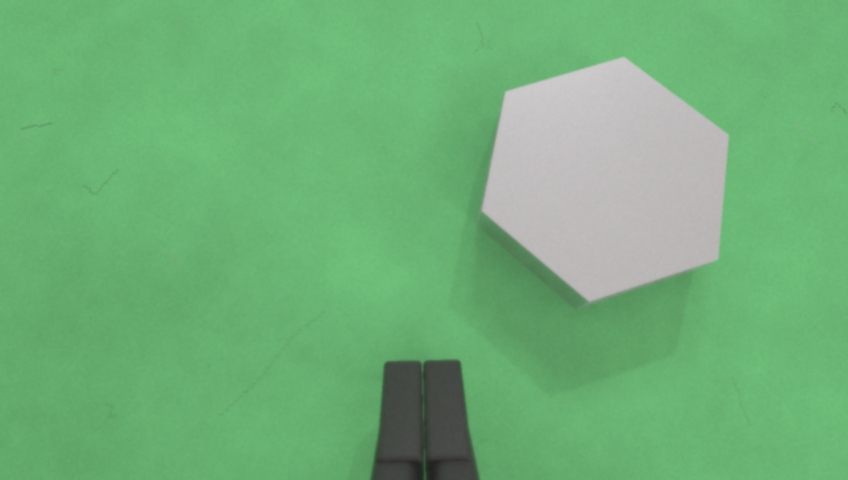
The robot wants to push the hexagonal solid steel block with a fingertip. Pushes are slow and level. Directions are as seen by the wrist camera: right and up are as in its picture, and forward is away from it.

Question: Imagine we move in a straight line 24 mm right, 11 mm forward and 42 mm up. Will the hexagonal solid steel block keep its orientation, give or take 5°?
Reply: No
